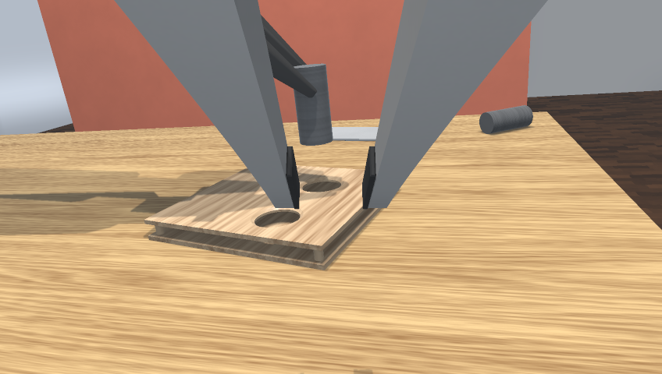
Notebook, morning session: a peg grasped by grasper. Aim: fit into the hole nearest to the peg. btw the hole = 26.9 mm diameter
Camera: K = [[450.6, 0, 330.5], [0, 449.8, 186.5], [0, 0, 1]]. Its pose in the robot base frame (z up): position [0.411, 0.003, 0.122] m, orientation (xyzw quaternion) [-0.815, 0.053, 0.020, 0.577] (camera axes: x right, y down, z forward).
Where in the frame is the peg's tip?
[316, 141]
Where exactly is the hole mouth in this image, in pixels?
[321, 184]
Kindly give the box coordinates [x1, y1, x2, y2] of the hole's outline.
[302, 177, 340, 191]
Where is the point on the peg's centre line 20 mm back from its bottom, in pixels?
[313, 110]
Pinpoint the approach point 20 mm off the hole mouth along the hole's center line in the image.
[318, 156]
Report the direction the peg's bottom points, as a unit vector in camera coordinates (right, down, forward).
[0.09, 0.94, 0.33]
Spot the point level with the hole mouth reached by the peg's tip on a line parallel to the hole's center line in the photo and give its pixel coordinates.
[321, 187]
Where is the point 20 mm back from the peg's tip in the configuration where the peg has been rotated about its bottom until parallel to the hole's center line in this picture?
[313, 110]
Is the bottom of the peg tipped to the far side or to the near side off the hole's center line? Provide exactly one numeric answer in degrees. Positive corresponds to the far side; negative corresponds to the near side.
0
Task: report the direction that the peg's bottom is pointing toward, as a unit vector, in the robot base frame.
[0.00, 0.00, -1.00]
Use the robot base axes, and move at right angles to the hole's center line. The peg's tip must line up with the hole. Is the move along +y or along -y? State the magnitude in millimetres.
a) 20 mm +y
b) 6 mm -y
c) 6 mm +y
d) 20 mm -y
c
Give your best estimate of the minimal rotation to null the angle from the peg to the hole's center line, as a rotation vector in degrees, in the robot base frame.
[0, 0, 0]
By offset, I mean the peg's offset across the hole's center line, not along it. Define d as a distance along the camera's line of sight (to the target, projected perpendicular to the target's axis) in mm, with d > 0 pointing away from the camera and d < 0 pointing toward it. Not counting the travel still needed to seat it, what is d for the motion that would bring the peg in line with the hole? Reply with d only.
6
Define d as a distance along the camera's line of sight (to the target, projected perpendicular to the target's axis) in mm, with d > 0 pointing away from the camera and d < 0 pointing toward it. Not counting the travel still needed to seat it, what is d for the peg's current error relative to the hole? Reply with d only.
-6
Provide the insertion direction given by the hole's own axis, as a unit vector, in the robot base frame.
[0.00, 0.00, -1.00]
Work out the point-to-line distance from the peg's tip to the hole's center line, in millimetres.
6
